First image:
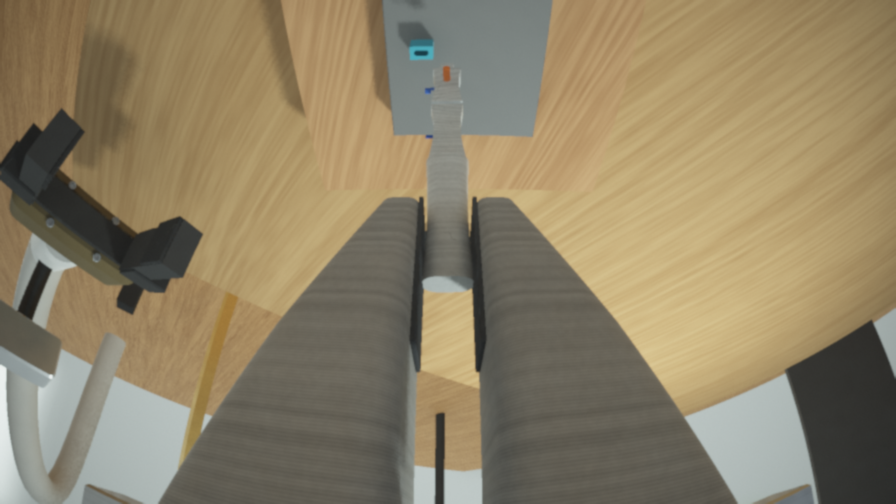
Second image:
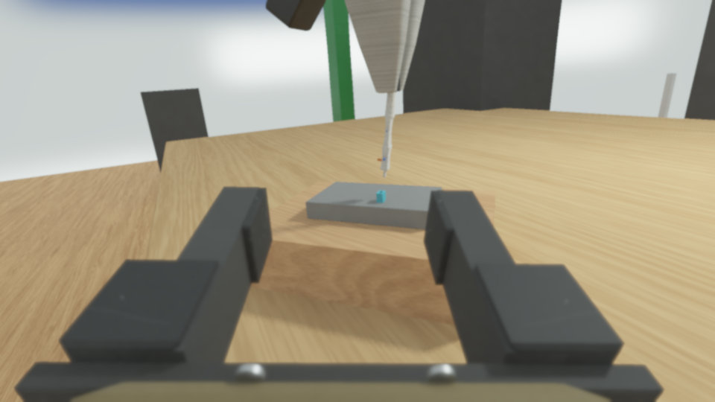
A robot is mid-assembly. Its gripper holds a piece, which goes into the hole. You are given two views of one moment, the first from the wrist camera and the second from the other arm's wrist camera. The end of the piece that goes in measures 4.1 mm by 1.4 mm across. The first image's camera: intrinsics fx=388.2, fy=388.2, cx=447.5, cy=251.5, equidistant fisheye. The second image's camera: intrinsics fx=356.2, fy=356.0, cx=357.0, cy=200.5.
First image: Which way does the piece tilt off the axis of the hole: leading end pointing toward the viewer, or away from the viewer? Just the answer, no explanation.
Toward

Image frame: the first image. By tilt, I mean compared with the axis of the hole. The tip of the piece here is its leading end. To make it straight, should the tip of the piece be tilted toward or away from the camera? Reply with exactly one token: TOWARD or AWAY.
AWAY

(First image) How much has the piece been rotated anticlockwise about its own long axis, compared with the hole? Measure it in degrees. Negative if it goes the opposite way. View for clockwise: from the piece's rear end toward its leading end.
1

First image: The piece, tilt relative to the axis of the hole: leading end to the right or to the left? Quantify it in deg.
1 deg left

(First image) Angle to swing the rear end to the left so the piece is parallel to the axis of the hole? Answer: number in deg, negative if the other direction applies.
1

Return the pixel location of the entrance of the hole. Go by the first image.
(421, 53)

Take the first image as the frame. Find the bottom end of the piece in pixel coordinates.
(446, 65)

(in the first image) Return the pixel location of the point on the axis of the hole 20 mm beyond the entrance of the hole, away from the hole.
(417, 78)

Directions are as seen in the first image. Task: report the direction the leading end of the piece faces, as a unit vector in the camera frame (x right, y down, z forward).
[0.00, -0.84, 0.54]

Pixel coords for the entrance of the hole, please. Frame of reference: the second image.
(380, 192)

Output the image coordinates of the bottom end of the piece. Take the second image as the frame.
(384, 176)

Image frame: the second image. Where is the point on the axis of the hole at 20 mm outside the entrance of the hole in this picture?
(379, 164)

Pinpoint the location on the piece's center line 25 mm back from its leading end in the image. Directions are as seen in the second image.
(387, 142)

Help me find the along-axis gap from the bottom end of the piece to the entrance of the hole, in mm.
9.0

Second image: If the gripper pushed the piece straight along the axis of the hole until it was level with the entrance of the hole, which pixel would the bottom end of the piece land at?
(384, 188)

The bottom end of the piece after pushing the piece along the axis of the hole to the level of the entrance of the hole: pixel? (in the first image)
(446, 54)
